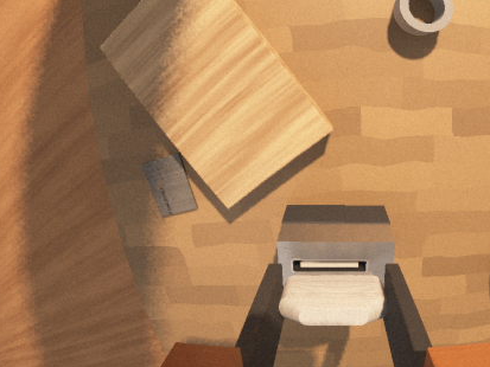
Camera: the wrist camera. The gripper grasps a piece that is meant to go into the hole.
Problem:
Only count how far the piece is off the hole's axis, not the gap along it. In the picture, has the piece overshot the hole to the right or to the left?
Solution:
It has overshot to the right.
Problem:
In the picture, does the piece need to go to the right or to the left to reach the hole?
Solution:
It needs to go to the left.
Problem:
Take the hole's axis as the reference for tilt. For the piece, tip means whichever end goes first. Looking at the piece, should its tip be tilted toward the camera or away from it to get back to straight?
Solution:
toward
